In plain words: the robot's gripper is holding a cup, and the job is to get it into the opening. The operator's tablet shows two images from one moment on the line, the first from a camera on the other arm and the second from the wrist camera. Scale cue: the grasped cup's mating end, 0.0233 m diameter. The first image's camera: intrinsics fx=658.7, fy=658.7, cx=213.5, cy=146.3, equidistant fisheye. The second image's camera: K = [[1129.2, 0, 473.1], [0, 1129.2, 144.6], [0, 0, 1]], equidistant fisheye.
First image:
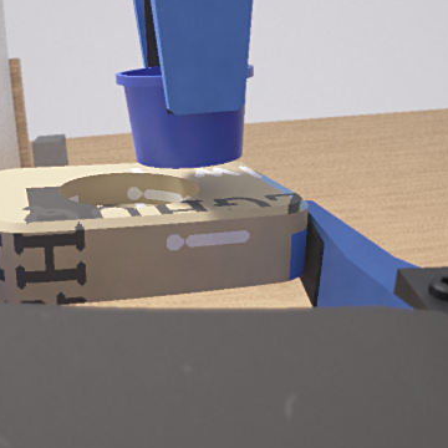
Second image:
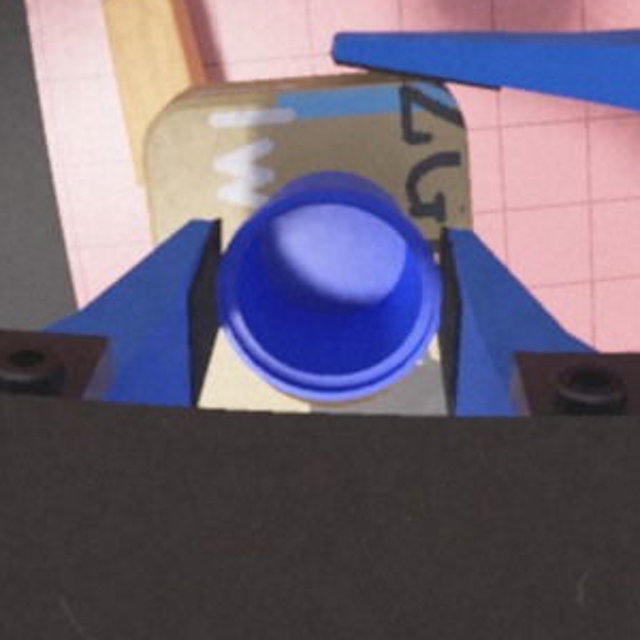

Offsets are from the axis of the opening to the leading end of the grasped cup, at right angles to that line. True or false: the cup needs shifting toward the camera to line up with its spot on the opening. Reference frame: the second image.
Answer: False
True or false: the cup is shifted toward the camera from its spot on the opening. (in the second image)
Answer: True
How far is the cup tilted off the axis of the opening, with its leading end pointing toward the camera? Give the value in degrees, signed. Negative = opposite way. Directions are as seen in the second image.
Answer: 4
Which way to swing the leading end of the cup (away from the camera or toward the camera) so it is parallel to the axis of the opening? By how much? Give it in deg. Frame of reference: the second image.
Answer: away, 4°
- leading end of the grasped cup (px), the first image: (189, 156)
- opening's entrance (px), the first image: (129, 188)
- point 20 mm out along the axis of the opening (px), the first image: (128, 97)
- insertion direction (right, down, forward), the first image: [-0.02, 0.98, 0.18]
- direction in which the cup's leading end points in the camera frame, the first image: [0.05, 0.98, 0.20]
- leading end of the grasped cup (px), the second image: (332, 247)
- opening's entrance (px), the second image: (331, 316)
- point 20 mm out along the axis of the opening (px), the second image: (327, 366)
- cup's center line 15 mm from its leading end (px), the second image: (329, 287)
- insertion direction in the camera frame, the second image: [-0.09, -0.20, 0.98]
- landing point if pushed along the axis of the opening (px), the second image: (333, 234)
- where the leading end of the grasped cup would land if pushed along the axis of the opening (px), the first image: (189, 186)
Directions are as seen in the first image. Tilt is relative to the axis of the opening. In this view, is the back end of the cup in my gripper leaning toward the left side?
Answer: Yes
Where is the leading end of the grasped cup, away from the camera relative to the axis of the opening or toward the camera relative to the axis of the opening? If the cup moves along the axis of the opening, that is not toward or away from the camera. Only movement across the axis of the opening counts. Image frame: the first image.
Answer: away
